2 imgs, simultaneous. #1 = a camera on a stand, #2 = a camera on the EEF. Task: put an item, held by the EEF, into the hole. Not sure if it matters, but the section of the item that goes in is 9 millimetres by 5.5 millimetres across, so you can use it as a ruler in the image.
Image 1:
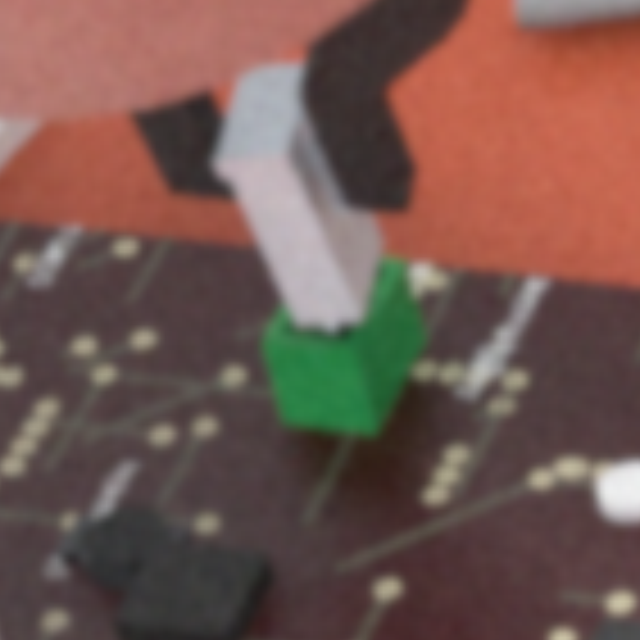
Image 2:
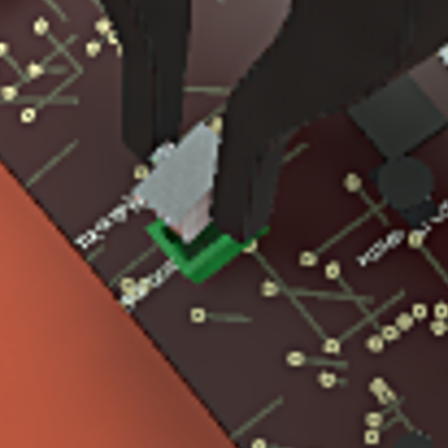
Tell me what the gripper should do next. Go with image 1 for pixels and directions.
Tilt the item's back end 8 deg right and 2 deg away from the camera, pivoting on its tip. Roll it 8 deg clockwise, as seen from its back end. Shift the item 0.8 mm left and 2.1 mm away from the camera. Then guide it straight in.
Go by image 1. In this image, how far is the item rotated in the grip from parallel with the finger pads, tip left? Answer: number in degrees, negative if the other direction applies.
-12
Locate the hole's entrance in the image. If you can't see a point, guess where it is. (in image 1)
(335, 300)
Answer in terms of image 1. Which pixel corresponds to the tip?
(341, 285)
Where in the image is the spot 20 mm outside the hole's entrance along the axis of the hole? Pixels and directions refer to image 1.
(287, 107)
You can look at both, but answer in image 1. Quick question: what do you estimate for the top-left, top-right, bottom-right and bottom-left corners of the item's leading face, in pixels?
(321, 249), (384, 243), (363, 323), (298, 328)
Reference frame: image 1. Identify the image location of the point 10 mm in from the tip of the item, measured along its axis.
(302, 198)
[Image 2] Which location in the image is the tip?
(197, 202)
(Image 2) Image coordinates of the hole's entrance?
(202, 223)
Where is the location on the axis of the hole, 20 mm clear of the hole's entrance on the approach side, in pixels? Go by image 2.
(166, 196)
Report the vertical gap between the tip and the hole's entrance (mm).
2.9
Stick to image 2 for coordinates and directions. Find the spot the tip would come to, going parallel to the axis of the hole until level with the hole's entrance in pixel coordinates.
(202, 206)
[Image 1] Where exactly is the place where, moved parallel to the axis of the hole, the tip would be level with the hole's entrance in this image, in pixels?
(348, 313)
